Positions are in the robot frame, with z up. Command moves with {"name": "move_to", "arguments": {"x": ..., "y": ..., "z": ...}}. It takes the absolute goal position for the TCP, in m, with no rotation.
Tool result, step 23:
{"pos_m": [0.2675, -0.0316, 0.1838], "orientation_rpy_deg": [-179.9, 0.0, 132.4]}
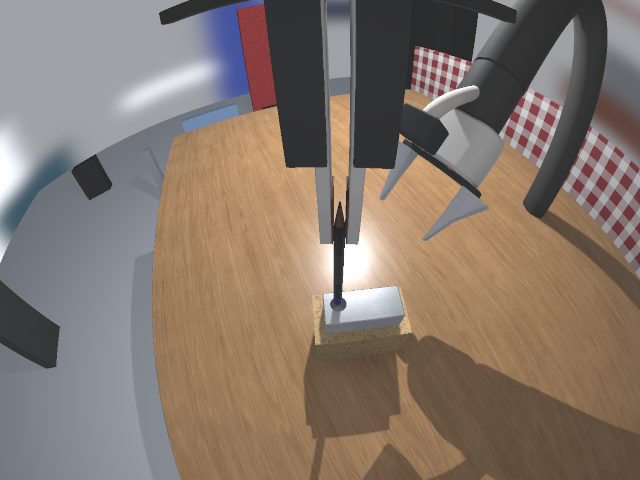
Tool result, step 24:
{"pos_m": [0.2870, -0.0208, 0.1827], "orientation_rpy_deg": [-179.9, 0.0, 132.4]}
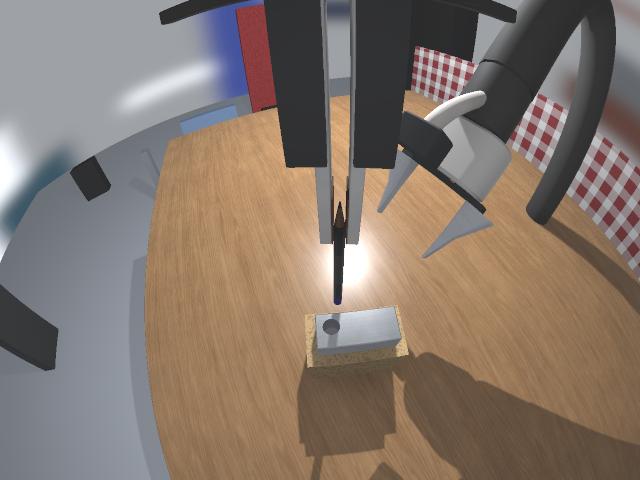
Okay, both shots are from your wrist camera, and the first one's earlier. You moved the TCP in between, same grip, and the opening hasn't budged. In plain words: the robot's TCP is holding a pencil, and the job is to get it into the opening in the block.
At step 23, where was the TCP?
[0.2675, -0.0316, 0.1838]
